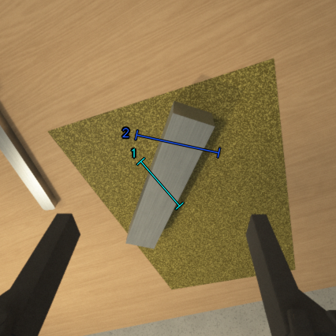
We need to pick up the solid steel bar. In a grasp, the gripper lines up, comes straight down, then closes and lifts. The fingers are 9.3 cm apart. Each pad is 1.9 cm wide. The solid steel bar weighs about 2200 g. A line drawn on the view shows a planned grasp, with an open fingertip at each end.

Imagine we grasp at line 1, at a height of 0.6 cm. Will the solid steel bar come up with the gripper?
No.
